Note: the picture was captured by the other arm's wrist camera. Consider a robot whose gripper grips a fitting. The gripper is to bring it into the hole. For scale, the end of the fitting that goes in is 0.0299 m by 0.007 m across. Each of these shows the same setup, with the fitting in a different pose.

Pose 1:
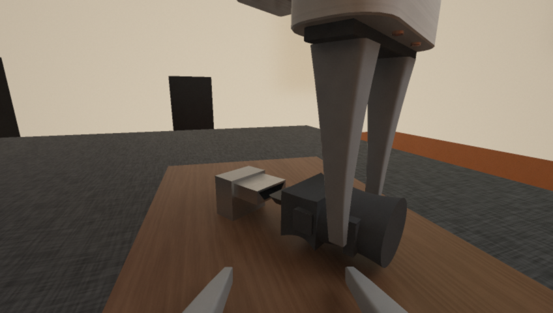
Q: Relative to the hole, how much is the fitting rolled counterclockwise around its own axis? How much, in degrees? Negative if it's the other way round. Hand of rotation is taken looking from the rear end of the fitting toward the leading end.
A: 0

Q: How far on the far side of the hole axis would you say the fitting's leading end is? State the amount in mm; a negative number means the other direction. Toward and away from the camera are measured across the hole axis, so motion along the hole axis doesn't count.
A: 0.0
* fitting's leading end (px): (278, 193)
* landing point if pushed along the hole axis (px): (272, 191)
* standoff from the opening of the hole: 6.8 mm

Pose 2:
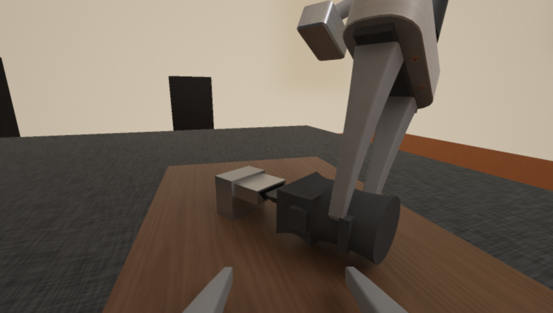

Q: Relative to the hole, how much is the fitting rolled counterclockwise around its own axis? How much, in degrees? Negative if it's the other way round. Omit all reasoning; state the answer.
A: 0

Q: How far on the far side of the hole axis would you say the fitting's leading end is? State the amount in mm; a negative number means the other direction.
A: -0.2
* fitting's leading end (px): (274, 192)
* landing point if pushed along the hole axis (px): (272, 191)
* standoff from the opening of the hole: 2.8 mm
